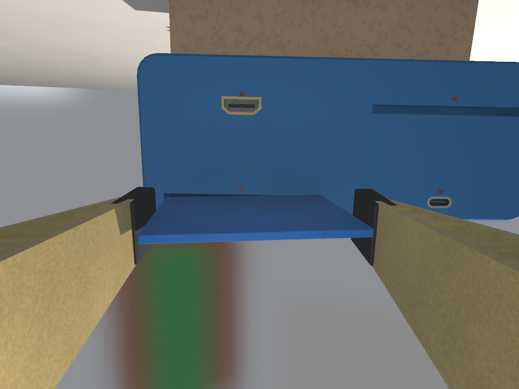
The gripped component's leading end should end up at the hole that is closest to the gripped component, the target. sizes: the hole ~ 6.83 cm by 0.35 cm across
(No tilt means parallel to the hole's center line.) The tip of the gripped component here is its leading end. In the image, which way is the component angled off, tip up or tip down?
Tip down

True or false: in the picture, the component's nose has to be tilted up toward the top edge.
True

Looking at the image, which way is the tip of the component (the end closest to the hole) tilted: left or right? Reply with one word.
left

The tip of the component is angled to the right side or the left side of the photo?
It is angled to the left side.

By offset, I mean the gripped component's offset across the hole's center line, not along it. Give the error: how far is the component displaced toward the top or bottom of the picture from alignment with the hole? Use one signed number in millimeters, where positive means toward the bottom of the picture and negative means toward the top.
-0.9 mm

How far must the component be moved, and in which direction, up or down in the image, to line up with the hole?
0.9 mm down

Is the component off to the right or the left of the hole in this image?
The right

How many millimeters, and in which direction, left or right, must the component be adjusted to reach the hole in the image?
2.4 mm, left

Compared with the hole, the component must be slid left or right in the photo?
Left
